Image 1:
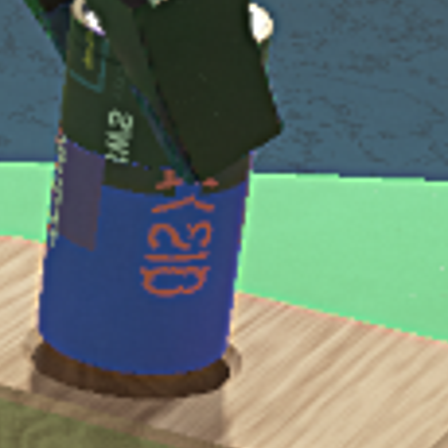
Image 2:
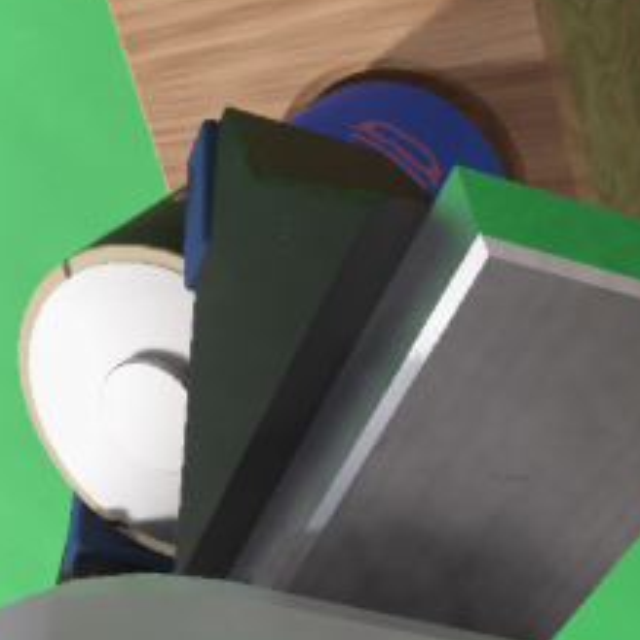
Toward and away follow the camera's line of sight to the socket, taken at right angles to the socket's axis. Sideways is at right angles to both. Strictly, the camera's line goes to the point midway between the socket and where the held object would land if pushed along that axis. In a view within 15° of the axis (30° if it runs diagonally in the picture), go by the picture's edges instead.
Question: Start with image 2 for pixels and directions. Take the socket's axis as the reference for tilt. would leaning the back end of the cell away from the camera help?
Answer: yes
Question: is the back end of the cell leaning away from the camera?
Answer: no
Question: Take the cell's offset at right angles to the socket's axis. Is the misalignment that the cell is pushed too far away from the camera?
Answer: No
